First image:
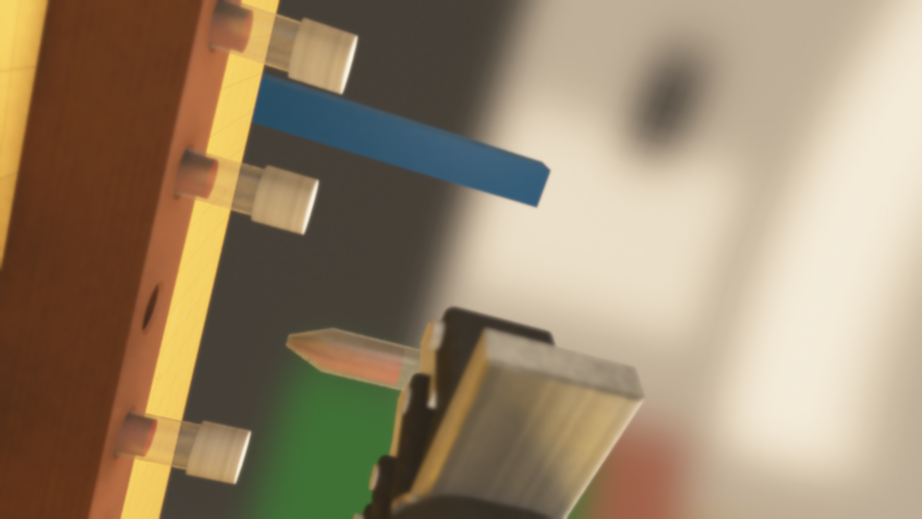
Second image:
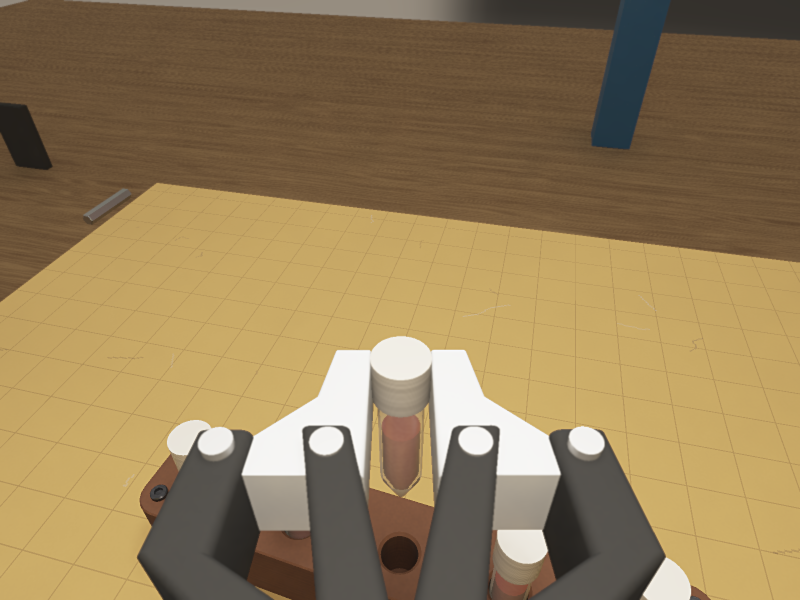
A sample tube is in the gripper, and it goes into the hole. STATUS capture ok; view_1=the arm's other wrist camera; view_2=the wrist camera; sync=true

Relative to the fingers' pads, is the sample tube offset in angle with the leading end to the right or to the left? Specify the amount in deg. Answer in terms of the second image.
0°
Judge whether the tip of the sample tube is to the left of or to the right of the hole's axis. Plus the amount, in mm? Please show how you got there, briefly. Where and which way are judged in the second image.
Leading end at (401,492), hole at (399,552)
Gap along the axis ≈ 24.9 mm
Pushed straight in, it lands at (401,550)
Its miss has a component of 1.5 px to the right
Scale that way ≈ 4.16 px/mm
Offset = 1.5 / 4.16 = 0.4 mm
Answer: Right, 0.4 mm
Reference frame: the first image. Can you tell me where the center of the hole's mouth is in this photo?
(153,307)
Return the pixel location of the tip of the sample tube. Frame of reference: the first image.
(287,340)
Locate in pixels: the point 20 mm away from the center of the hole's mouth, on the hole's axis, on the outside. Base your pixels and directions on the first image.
(262,334)
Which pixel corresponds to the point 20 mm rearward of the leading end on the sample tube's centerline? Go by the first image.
(388,364)
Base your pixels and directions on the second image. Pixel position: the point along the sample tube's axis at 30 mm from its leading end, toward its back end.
(401,397)
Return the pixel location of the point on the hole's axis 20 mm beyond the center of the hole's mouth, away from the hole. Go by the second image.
(399,507)
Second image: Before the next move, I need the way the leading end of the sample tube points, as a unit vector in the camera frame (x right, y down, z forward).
[0.00, 0.78, 0.63]
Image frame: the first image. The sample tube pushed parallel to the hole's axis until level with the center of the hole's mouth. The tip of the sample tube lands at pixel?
(154,307)
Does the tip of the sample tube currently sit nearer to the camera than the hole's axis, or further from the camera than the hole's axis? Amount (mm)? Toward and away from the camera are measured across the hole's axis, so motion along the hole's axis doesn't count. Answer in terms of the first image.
Further, 0.6 mm
